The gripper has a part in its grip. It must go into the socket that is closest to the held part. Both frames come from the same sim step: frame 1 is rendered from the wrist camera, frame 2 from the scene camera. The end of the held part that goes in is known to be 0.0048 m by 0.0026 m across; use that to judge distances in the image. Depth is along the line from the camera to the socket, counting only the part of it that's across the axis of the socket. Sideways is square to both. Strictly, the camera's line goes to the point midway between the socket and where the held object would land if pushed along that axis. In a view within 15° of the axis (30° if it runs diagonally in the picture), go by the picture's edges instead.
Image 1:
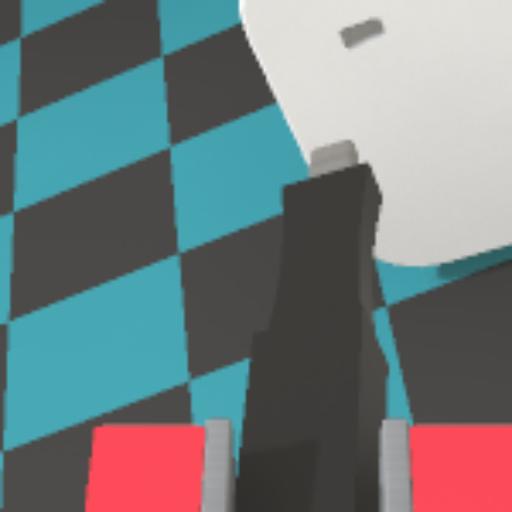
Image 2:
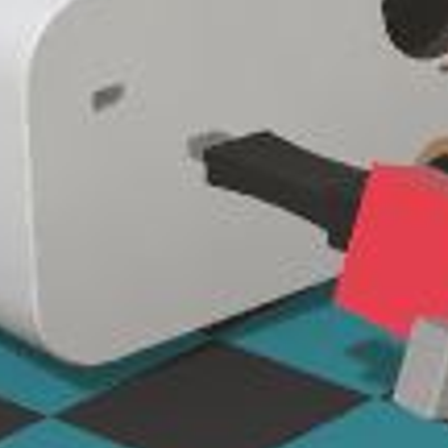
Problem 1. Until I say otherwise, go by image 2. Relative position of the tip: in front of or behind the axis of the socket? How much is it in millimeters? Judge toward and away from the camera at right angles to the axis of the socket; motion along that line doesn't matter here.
3.1 mm in front
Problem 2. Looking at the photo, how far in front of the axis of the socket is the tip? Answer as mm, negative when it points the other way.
3.1
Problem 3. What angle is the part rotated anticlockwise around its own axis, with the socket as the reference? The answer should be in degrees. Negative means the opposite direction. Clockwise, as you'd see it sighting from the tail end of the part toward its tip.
-1.0
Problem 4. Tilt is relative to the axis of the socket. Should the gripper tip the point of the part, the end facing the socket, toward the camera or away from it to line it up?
Toward the camera
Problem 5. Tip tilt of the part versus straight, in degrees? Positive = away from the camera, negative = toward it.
+2.4°
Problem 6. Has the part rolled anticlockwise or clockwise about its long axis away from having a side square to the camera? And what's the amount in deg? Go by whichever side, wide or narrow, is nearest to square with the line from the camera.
Unclear from this view: somewhere between 20.0° anticlockwise and 54.0° anticlockwise. I'd look again from closer, or from another side.
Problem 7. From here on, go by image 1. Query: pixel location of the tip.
[334, 153]
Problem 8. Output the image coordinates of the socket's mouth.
[362, 33]
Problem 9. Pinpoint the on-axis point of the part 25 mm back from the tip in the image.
[324, 303]
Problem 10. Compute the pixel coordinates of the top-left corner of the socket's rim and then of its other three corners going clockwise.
[338, 30], [379, 16], [387, 37], [346, 50]
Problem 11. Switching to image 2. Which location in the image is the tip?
[202, 143]
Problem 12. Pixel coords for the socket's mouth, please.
[108, 98]
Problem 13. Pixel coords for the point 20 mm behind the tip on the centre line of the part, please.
[301, 181]
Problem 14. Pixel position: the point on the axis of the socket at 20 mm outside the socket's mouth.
[202, 140]
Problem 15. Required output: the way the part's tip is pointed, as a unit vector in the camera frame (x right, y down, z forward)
[-0.67, -0.12, 0.73]
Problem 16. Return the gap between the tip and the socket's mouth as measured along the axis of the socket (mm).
23.8
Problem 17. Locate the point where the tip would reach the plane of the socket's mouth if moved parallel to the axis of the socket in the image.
[90, 92]
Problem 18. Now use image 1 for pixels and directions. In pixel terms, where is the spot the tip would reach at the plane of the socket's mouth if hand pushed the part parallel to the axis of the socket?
[336, 30]
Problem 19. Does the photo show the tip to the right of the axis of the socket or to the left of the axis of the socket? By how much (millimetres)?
3.1 mm left
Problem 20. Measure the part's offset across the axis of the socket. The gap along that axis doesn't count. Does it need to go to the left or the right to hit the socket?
right
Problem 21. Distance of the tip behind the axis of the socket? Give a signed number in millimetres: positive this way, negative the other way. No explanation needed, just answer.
-0.5
